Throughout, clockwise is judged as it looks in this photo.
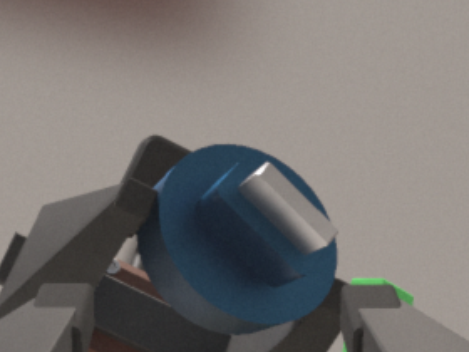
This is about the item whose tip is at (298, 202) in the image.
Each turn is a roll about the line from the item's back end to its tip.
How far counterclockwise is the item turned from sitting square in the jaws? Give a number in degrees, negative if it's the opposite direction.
-19
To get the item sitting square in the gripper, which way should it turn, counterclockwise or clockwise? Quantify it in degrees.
19° counterclockwise
